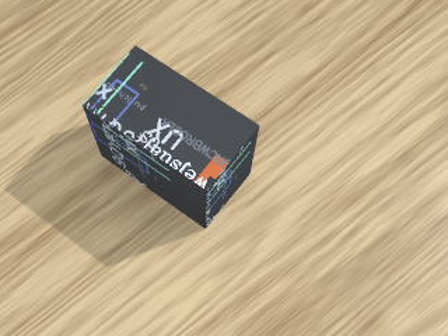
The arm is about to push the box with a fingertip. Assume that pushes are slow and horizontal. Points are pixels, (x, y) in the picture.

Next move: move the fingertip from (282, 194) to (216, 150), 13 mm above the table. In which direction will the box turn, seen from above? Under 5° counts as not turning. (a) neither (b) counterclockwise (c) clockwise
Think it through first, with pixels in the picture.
In the picture, it goes mostly left.
The center of mass is at (172, 142). Projected to the push's height, it's at (173, 150).
The push's line passes above the center of mass.
Pushing left, above the center of mass, turns it counterclockwise.
Answer: b
